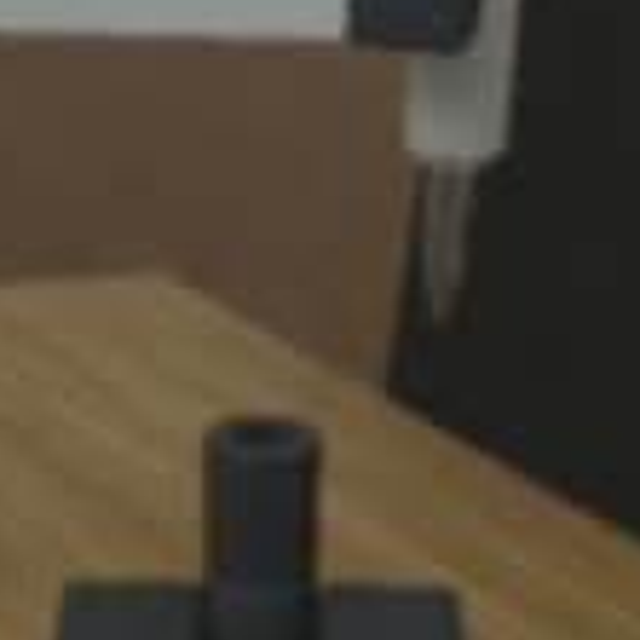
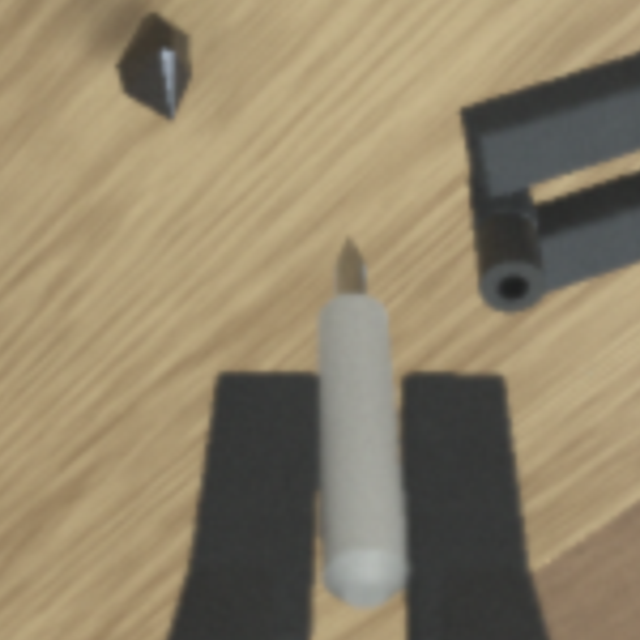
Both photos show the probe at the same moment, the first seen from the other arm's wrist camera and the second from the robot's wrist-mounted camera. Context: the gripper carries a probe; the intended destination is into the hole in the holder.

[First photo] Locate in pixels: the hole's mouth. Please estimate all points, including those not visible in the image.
[262, 435]

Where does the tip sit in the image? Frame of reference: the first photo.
[439, 321]

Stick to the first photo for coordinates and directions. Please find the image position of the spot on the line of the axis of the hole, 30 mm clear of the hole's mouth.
[269, 13]

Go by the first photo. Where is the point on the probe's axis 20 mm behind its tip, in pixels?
[459, 78]

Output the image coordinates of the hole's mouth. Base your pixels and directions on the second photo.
[512, 287]

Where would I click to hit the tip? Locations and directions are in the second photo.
[349, 237]

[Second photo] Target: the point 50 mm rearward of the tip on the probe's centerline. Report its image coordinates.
[365, 587]

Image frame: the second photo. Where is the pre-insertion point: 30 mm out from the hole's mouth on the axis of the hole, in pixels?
[537, 471]

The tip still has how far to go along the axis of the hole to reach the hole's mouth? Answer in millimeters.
3.0 mm

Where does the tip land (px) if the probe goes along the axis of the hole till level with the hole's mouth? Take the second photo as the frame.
[349, 222]

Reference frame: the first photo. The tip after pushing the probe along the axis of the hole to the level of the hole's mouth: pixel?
[437, 355]

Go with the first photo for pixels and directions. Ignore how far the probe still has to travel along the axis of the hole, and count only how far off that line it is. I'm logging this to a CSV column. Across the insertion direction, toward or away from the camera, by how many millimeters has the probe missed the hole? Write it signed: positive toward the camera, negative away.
-19.0

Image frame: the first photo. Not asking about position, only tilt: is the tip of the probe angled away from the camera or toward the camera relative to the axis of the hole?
Away

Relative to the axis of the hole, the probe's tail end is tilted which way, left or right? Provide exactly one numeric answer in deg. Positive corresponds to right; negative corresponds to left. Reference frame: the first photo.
1

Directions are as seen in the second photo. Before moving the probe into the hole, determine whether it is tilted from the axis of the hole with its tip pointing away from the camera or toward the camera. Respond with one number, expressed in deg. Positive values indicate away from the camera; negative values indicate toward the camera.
1

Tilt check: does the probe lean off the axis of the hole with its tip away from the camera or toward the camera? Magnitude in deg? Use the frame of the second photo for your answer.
Away, 1°
